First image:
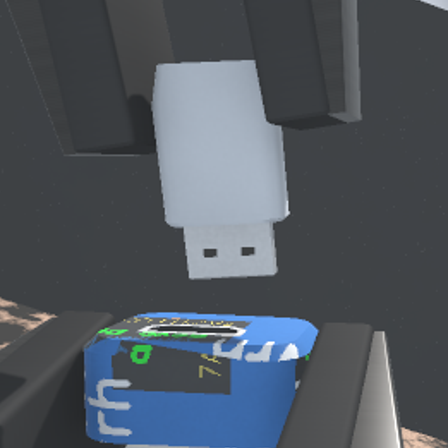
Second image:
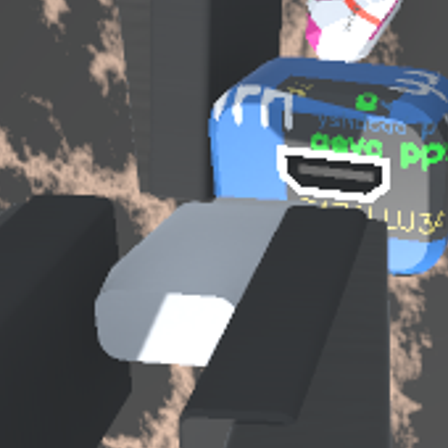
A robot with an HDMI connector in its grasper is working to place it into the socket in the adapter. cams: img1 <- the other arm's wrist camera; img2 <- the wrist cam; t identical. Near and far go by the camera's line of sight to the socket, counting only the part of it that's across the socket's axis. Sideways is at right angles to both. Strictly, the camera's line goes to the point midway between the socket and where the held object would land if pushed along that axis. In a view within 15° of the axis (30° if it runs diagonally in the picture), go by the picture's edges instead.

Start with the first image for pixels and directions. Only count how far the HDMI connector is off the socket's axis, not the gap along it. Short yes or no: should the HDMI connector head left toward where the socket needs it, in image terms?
Yes
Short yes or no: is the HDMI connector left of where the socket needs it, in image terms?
No
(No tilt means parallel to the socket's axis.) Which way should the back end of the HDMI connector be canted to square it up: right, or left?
It should be canted right.
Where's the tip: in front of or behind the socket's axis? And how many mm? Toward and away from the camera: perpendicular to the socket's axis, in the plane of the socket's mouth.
0.9 mm behind
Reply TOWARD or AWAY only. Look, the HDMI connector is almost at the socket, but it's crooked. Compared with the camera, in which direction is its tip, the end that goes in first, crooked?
AWAY
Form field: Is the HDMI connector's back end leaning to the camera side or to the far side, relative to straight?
The back end leans 2.1° to the camera side.
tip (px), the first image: (235, 275)
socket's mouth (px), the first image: (195, 329)
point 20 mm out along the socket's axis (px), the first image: (194, 208)
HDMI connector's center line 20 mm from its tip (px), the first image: (222, 154)
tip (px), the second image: (270, 213)
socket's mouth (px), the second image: (333, 175)
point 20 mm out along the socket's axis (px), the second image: (277, 236)
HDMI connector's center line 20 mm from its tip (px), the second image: (215, 275)
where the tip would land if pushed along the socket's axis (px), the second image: (295, 187)
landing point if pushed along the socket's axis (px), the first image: (235, 328)
